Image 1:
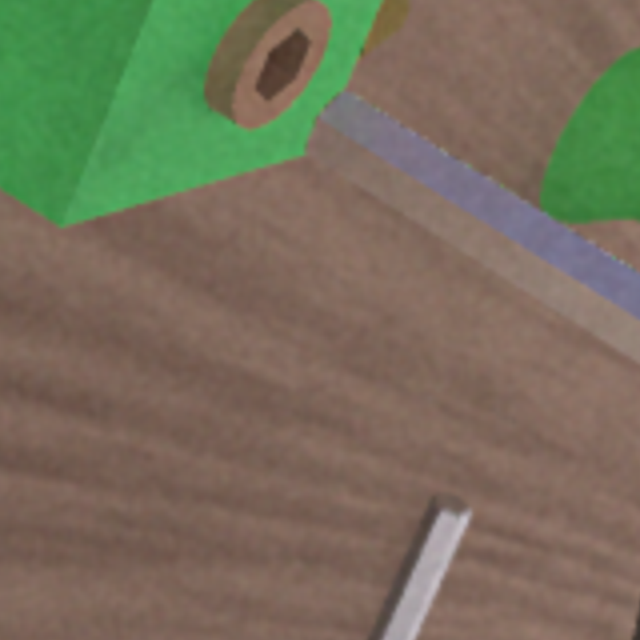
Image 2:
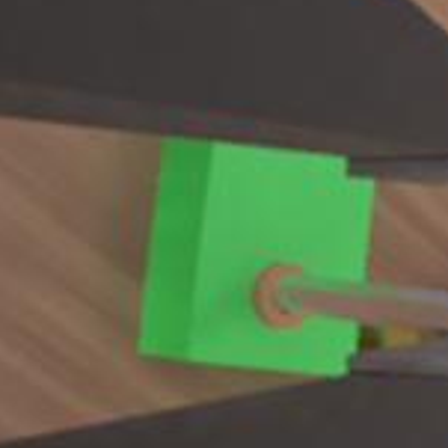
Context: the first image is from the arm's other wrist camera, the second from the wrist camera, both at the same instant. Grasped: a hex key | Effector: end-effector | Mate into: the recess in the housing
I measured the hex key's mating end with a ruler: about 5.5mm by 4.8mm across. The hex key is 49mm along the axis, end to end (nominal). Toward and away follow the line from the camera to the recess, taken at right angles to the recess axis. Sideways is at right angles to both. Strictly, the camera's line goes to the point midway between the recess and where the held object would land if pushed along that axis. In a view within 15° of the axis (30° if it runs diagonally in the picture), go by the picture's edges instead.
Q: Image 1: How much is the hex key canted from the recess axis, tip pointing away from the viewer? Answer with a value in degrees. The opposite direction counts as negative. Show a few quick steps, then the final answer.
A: Tip at (327, 121)
20 mm back along its center line: (569, 273)
If it were straight, that would be at (567, 265)
The difference has a component of 7.0 px away from the viewer
At about 4.67 px/mm, that's 7.0 / 4.67 = 1.5 mm
Its tail end leans asin(1.5 / 20) = 4° that way, so its tip points toward the viewer
Answer: -4
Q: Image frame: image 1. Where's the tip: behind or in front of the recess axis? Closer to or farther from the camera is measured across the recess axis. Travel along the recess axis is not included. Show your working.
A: Image 1: tip at (327, 121), recess at (283, 65)
Image 2: tip at (287, 292), recess at (287, 296)
Let g be the gap along the axis, d the offset away from image 1's camera, and s the offset downward in image 1
s ≈ 1.7 mm
In image 1 it looks 4.5 mm out along the axis: 0.9 g + 0.44 d = 4.5
In image 2 it looks -0.1 mm out along the axis: 0.52 g + 0.75 d - 0.41 s = -0.1
Solving: g = 7.0 mm, d = -4.0 mm
Answer: in front
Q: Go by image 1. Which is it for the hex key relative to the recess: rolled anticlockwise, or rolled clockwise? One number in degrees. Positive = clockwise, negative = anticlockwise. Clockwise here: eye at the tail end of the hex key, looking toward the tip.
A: -9
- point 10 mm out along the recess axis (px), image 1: (395, 132)
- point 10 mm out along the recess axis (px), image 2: (322, 297)
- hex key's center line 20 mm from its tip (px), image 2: (371, 304)
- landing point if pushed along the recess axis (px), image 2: (263, 291)
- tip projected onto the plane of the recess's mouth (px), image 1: (246, 72)
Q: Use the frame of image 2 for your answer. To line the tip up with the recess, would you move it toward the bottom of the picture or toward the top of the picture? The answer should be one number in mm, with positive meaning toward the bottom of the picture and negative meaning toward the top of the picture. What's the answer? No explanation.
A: 0.5
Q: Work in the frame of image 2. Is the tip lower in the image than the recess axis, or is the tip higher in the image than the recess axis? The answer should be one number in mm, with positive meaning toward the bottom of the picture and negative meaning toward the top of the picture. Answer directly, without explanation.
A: -0.5
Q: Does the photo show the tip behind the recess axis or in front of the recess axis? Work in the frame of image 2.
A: in front
